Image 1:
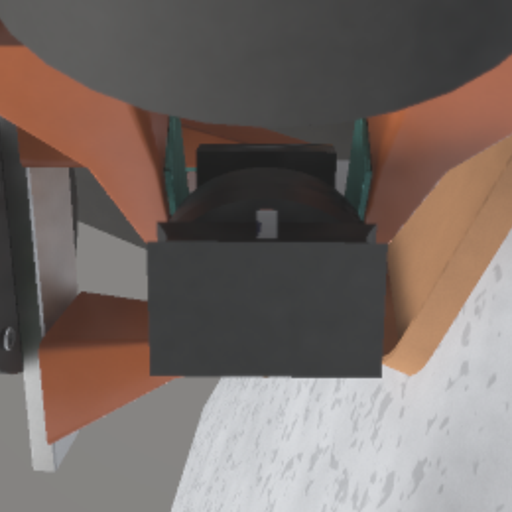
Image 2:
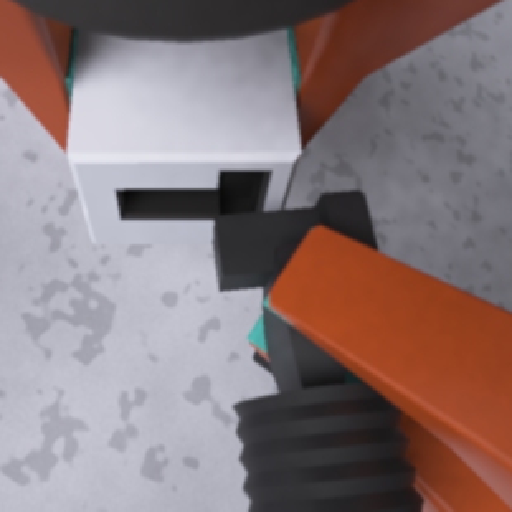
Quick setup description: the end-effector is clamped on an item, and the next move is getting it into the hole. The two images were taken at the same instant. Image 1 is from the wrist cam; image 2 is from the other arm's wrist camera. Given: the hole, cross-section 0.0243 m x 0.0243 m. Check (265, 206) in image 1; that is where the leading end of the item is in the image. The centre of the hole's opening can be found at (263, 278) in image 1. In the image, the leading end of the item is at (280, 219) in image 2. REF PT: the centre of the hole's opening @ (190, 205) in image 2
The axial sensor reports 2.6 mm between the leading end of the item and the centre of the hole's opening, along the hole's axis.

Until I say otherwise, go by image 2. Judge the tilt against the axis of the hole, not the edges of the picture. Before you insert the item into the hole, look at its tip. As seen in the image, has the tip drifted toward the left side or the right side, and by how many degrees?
The left side, 5 degrees
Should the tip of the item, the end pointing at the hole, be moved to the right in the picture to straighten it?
Yes
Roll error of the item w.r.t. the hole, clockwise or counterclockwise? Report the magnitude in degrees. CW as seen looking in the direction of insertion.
0 degrees
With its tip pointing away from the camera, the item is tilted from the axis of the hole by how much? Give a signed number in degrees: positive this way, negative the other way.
-5
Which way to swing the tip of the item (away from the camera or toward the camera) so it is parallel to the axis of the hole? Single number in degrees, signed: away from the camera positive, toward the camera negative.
5
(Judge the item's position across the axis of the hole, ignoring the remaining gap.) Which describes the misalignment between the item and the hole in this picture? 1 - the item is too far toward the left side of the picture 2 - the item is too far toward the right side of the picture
2
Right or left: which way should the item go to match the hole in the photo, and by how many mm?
Left, 15.7 mm
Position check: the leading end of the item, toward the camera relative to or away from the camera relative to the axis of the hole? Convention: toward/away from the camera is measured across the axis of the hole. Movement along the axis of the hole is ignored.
away
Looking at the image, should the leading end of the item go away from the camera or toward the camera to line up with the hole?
toward
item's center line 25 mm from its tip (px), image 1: (265, 242)
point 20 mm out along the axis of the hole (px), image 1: (253, 325)
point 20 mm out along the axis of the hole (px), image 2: (192, 317)
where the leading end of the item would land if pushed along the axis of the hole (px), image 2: (279, 206)
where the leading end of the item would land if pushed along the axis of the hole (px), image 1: (266, 202)
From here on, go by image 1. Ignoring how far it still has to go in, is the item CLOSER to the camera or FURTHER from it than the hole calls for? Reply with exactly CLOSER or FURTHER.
CLOSER
